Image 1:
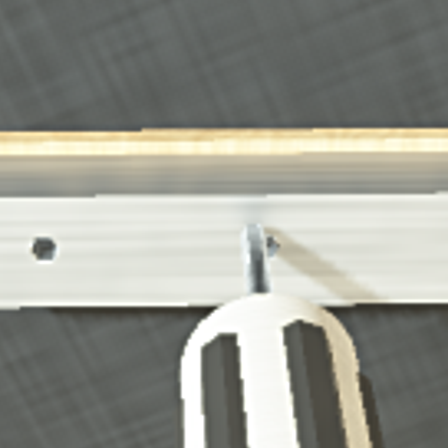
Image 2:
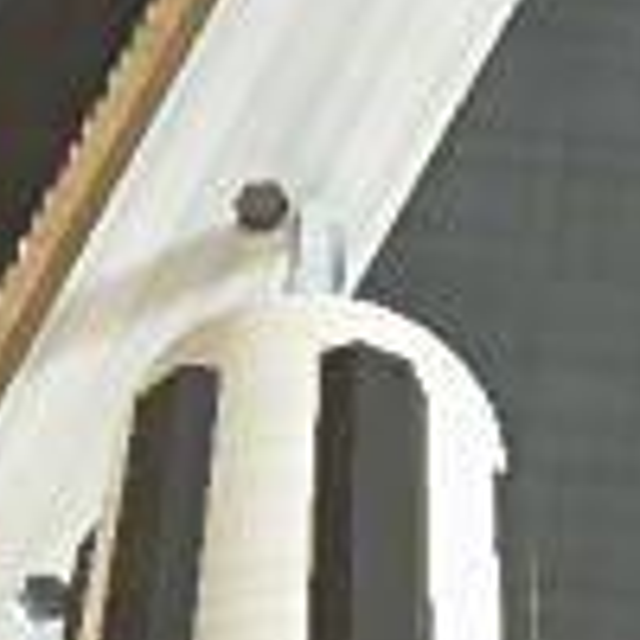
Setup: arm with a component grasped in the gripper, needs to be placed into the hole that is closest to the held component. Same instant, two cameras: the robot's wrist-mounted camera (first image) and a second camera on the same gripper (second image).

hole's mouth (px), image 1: (264, 248)
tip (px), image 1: (252, 234)
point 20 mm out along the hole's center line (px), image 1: (262, 325)
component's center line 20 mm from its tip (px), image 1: (262, 313)
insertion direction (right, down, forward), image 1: [-0.01, -0.59, 0.81]
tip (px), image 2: (317, 222)
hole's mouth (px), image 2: (260, 209)
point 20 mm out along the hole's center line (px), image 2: (266, 327)
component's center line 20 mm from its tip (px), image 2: (311, 365)
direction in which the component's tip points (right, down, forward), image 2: [0.04, -0.30, 0.95]
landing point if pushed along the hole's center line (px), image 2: (316, 211)
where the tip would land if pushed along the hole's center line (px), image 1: (253, 226)
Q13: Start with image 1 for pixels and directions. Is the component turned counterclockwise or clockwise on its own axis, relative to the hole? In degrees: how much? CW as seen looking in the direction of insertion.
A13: Hard to tell from this view: somewhere between 19° clockwise and 10° counterclockwise. I'd look again from closer, or from another side.
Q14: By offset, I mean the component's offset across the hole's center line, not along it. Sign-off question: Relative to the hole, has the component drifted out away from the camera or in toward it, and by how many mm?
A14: In toward the camera, 3 mm
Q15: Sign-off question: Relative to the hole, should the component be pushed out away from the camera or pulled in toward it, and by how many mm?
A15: Out away from the camera, 3 mm
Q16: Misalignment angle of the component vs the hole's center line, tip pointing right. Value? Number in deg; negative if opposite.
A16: -4
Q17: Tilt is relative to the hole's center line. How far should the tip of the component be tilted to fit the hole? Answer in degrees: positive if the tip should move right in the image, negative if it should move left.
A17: +4°
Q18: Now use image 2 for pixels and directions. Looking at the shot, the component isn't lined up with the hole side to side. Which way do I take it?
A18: Left
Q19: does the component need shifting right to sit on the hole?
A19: no
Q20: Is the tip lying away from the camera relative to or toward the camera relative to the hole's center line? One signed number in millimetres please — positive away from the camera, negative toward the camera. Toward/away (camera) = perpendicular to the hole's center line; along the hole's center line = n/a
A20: 0
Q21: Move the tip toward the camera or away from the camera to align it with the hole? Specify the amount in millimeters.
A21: 0 mm
